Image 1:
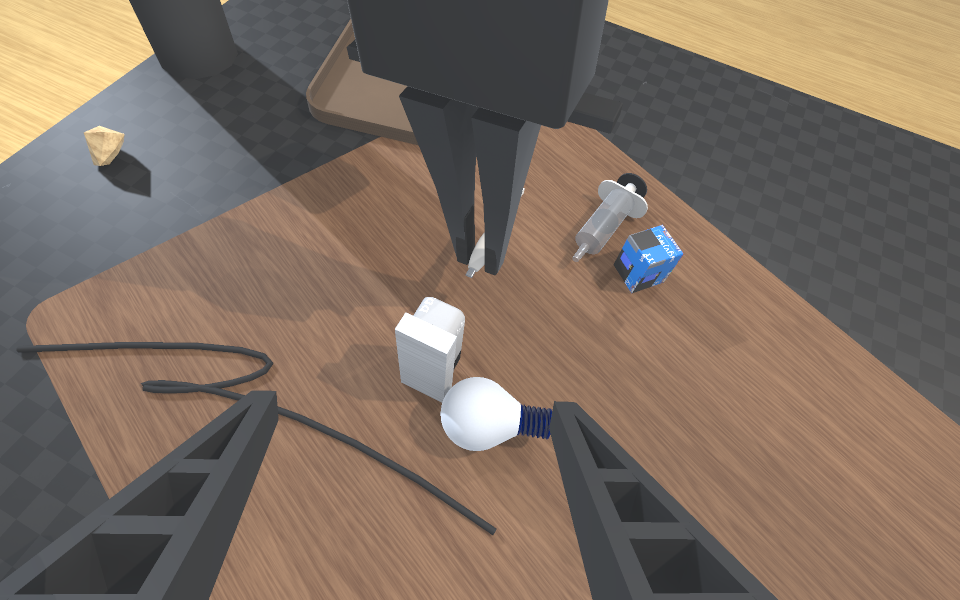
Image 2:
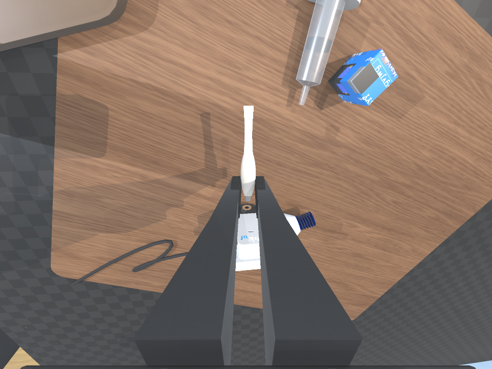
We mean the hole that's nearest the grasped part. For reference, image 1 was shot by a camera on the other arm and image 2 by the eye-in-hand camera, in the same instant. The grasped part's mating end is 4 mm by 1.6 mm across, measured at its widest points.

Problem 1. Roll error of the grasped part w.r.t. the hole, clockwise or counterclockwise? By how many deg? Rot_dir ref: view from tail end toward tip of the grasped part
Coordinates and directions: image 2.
Unclear from this view: probably between 29 deg clockwise and 28 deg counterclockwise. A closer look or another angle would help.

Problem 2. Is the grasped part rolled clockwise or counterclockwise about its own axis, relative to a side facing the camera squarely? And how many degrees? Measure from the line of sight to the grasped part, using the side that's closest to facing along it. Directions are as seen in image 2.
Hard to tell from this view: somewhere between 45 deg clockwise and 27 deg counterclockwise. I'd look again from closer, or from another side.

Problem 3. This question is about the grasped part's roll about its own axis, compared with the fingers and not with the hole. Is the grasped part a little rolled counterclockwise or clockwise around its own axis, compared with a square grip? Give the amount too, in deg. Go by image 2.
Can't tell exactly from this view: somewhere between 33 deg clockwise and 25 deg counterclockwise. I'd look again from closer, or from another side.

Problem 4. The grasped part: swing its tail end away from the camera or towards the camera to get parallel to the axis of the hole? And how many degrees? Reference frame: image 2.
2 deg away

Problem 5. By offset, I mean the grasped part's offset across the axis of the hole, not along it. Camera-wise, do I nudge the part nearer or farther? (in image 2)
nearer

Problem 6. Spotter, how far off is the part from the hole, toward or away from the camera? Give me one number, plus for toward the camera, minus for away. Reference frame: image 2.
-2.2 mm
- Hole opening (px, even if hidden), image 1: [447, 318]
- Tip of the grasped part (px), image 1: [468, 276]
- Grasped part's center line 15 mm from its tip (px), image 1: [480, 256]
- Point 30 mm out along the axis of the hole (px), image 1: [473, 275]
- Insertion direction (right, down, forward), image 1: [-0.43, 0.76, -0.49]
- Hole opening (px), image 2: [251, 231]
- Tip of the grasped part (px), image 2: [248, 200]
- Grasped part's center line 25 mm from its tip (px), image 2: [248, 172]
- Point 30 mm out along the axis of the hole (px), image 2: [251, 202]
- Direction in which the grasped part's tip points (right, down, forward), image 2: [0.00, 0.87, 0.50]
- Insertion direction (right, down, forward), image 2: [0.00, 0.88, 0.47]
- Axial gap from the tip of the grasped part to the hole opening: 3.00 cm
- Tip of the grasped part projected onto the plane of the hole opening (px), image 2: [248, 229]
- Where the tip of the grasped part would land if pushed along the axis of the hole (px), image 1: [443, 318]
